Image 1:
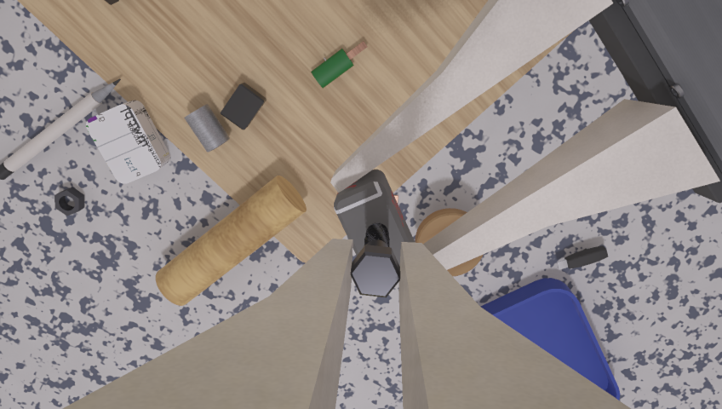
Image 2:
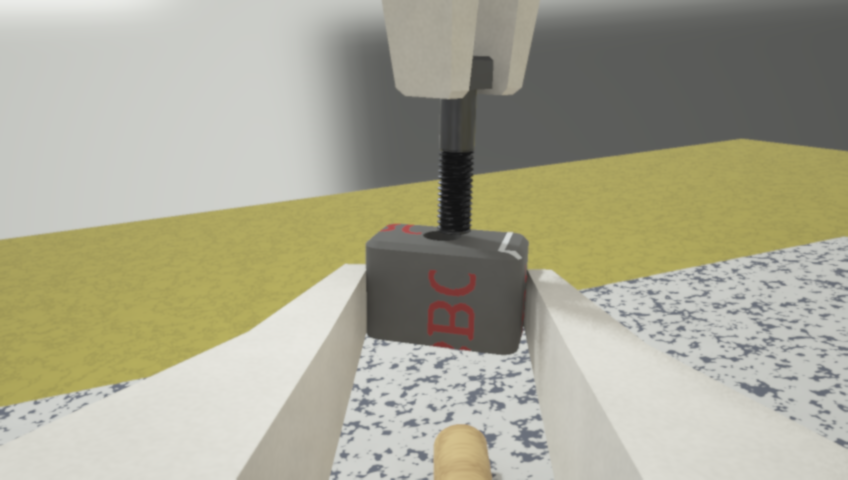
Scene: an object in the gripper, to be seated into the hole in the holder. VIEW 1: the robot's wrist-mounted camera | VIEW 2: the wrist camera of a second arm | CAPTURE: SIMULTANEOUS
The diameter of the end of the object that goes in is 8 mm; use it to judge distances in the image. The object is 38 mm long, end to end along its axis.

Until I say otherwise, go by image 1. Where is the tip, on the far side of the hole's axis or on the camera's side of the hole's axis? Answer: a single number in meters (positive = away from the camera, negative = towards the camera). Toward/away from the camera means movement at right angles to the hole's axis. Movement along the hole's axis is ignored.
-0.0034
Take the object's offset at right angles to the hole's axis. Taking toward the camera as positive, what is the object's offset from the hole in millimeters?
3.4 mm
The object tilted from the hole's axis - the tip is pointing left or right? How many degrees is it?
0°
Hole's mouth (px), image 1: (377, 241)
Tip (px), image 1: (377, 233)
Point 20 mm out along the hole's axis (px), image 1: (376, 262)
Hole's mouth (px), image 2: (442, 235)
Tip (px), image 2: (454, 230)
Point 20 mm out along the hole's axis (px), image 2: (444, 148)
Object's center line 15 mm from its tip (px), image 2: (456, 164)
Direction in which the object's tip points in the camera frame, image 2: [-0.02, 0.96, 0.28]
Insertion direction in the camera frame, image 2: [-0.01, 0.96, 0.28]
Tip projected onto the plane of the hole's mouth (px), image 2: (453, 238)
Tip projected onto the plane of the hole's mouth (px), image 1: (377, 231)
